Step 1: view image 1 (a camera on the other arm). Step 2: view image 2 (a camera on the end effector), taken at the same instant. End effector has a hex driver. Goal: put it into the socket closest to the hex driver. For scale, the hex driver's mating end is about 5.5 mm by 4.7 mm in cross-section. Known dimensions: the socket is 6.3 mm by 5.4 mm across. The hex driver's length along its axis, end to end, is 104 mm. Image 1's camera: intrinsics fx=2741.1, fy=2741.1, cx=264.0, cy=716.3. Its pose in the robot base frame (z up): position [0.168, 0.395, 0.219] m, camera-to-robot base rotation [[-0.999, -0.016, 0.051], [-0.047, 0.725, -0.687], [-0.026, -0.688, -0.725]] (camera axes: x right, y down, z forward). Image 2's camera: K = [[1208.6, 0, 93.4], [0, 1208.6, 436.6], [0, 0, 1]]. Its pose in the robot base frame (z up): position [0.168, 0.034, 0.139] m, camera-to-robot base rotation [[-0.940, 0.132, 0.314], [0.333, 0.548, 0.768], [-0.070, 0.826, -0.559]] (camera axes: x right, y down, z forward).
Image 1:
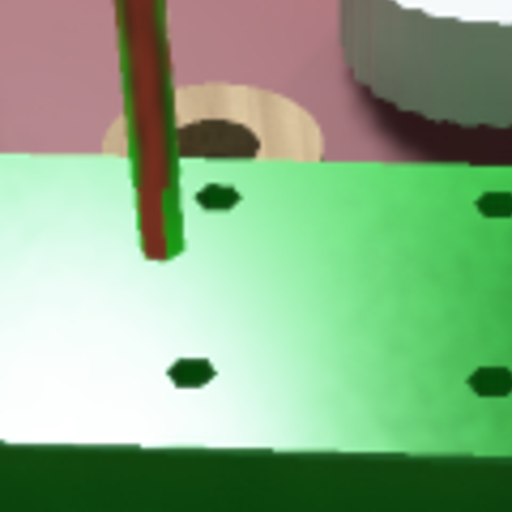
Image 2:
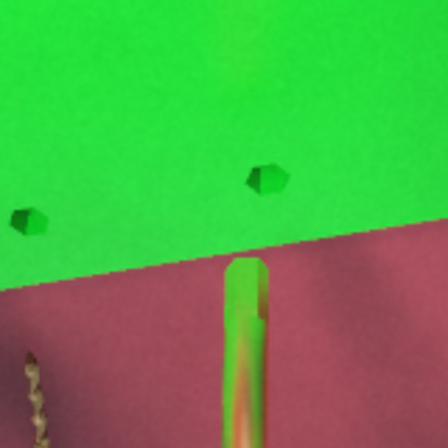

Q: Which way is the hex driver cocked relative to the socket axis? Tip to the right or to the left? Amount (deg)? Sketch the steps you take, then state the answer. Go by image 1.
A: Tip at [162, 249]
30 mm back along its center line: [141, 17]
If it were straight, that would be at [146, 15]
The difference has a component of 5.3 px to the left
At about 9.66 px/mm, that's 5.3 / 9.66 = 0.5 mm
Its rear end leans asin(0.5 / 30) = 1° that way, so its tip points to the right
So: 1 deg right
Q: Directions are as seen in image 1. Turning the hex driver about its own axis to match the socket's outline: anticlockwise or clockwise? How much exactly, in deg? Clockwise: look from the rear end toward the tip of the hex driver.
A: 12 deg anticlockwise
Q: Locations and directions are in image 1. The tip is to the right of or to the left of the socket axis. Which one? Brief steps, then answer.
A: Tip at [162, 249], socket at [191, 372]
Gap along the axis ≈ 16.5 mm
Pushed straight in, it lands at [169, 365]
Its miss has a component of 20.9 px to the left
Scale that way ≈ 8.64 px/mm
Offset = 20.9 / 8.64 = 2.4 mm
So: left
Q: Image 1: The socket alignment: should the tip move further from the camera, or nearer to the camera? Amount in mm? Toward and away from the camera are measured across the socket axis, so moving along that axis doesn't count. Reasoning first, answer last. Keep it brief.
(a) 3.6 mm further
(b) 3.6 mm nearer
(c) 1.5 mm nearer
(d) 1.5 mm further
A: Image 1: tip at [162, 249], socket at [191, 372]
Image 2: tip at [247, 267], socket at [267, 179]
Let g be the gap along the axis, d the offset away from image 1's camera, and s the offset to the right in image 1
s ≈ -2.4 mm
In image 1 it looks 13.7 mm out along the axis: 0.77 g + 0.63 d = 13.7
In image 2 it looks 10.9 mm out along the axis: 0.69 g - 0.69 d - 0.23 s = 10.9
Solving: g = 16.5 mm, d = 1.5 mm
So: c
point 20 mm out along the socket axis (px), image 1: [183, 231]
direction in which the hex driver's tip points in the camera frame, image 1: [0.04, 0.68, 0.73]
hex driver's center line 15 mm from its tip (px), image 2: [245, 361]
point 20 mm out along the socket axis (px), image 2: [269, 291]
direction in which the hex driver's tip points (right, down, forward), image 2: [0.08, -0.84, 0.54]
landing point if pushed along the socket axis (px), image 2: [247, 176]
